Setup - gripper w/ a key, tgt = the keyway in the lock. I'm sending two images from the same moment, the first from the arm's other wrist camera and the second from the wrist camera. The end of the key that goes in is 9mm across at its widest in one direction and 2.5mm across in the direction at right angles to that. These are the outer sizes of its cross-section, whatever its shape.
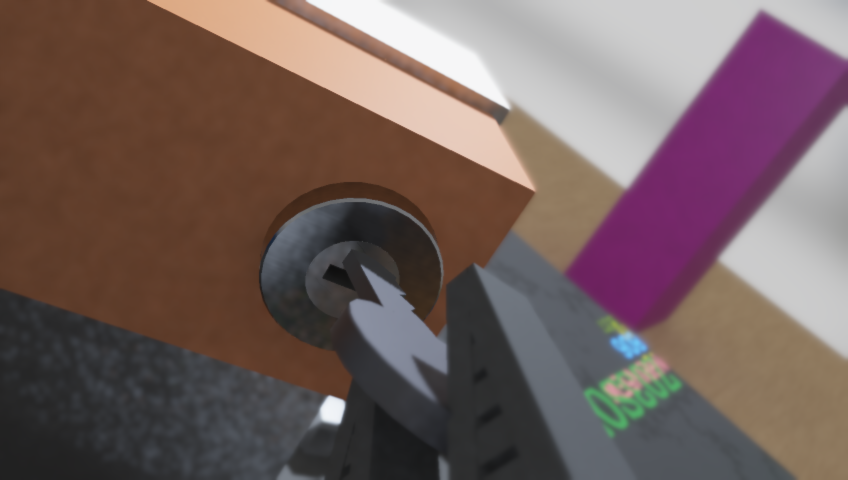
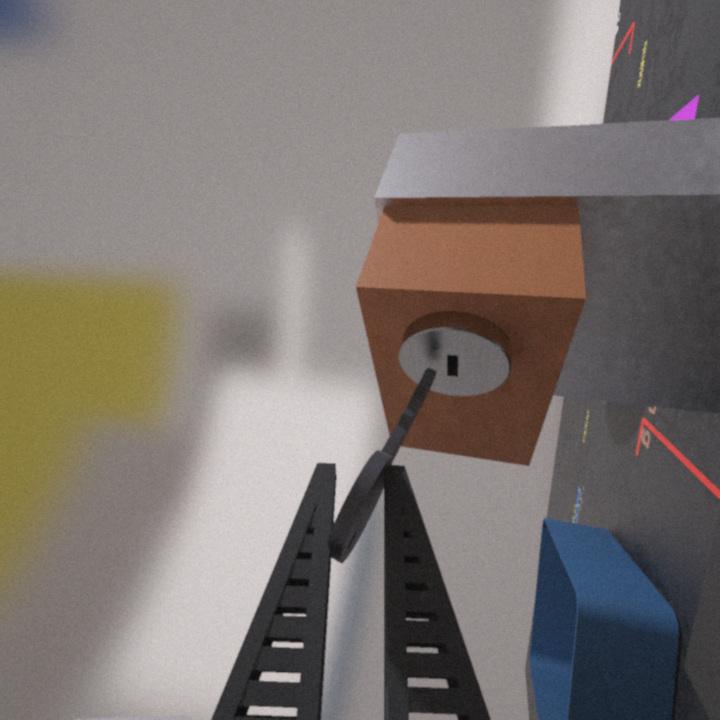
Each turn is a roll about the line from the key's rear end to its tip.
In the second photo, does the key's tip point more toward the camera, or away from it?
Away
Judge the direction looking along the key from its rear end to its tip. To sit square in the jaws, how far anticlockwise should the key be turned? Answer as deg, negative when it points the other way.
-1
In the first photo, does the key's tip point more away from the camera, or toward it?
Away
